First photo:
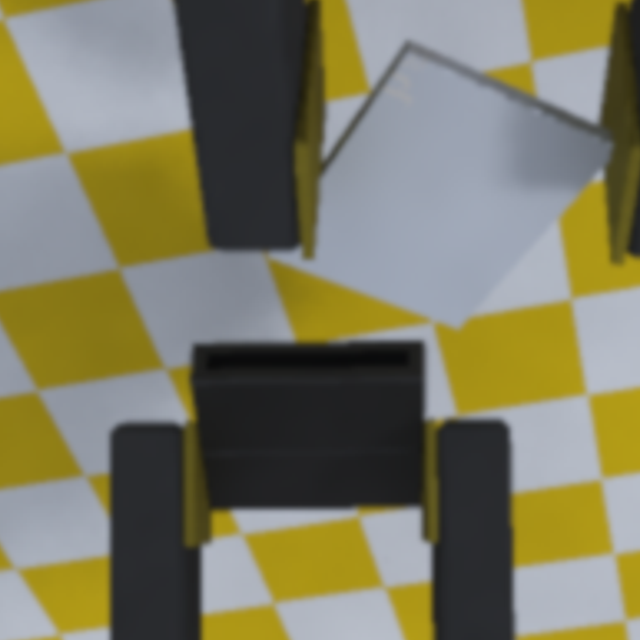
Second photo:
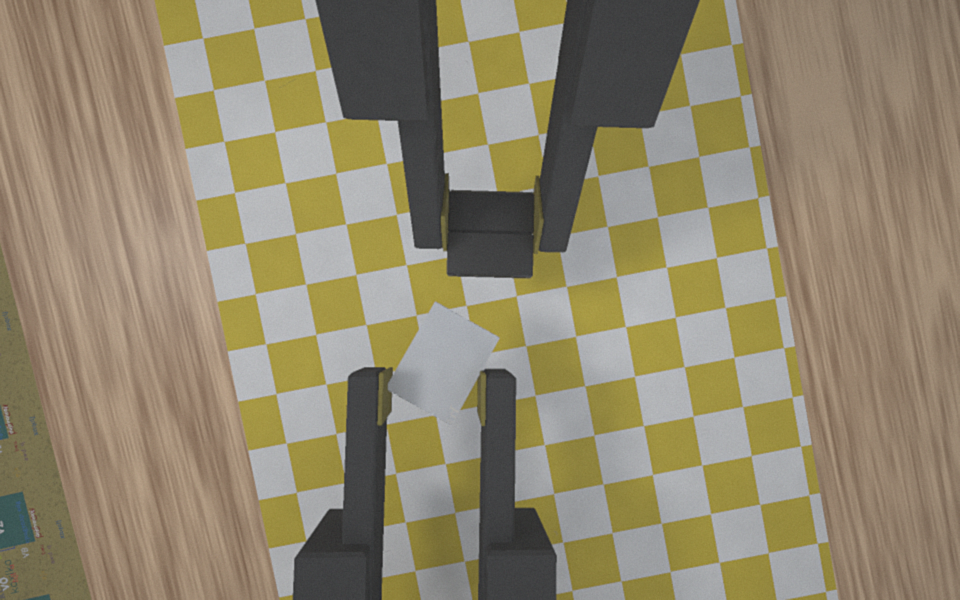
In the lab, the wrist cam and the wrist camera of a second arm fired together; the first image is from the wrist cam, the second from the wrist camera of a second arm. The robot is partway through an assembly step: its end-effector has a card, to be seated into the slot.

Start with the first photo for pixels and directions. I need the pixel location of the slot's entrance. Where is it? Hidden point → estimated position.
(308, 359)
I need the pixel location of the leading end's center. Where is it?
(364, 287)
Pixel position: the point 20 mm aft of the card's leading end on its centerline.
(454, 173)
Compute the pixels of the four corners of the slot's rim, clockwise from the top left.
(207, 352), (409, 350), (410, 366), (205, 369)
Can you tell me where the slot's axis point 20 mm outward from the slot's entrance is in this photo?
(301, 242)
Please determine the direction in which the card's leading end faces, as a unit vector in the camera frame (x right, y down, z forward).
[-0.47, 0.51, 0.72]
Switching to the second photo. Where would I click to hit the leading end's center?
(467, 319)
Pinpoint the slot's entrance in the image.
(489, 276)
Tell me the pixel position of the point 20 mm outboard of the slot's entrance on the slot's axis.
(487, 336)
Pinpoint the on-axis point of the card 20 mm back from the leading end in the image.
(437, 373)
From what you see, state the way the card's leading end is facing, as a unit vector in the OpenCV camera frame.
[0.49, -0.87, 0.10]
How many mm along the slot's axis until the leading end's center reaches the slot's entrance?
14.5 mm
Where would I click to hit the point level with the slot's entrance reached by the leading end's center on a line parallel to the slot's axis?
(468, 275)
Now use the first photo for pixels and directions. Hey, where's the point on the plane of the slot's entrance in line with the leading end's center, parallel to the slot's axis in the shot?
(365, 370)
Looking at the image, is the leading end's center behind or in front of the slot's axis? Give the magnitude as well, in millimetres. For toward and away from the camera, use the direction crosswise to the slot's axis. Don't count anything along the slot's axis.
1.9 mm in front
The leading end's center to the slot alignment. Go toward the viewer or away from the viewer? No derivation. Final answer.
away
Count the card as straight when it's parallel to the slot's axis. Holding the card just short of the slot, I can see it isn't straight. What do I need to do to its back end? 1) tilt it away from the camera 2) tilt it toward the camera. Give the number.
1
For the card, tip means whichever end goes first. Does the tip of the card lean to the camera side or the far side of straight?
It leans to the far side, by 3°.
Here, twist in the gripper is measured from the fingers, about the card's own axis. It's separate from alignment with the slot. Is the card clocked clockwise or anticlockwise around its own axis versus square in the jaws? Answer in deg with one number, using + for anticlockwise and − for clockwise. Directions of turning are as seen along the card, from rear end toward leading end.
0
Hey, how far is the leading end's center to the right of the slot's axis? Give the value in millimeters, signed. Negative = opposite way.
6.8
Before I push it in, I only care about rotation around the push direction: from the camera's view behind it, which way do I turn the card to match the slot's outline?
Counterclockwise
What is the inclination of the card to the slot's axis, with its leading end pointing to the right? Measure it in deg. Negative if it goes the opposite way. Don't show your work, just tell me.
-28
